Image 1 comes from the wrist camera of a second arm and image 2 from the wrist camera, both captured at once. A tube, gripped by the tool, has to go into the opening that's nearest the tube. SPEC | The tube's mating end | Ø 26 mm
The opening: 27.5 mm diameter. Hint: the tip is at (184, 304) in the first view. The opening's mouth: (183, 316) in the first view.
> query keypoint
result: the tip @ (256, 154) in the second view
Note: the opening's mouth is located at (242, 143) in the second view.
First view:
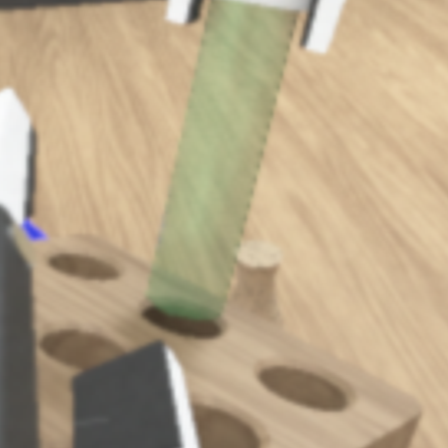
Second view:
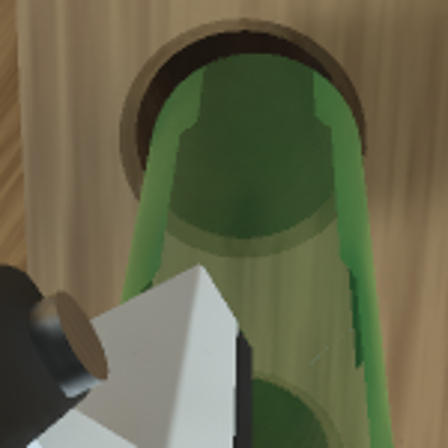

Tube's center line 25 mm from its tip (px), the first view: (200, 234)
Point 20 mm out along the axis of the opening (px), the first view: (196, 262)
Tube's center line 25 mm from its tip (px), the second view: (252, 234)
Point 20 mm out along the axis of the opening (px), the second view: (239, 199)
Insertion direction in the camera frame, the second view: [0.01, -0.52, 0.86]
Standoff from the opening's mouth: 5.1 mm
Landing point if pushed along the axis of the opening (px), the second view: (256, 140)
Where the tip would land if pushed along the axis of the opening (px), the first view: (180, 318)

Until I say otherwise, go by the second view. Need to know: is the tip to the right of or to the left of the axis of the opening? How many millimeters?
1.7 mm right

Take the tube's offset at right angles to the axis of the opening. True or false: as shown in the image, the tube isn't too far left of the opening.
True

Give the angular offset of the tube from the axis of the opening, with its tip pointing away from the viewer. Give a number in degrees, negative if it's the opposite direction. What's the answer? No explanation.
-1
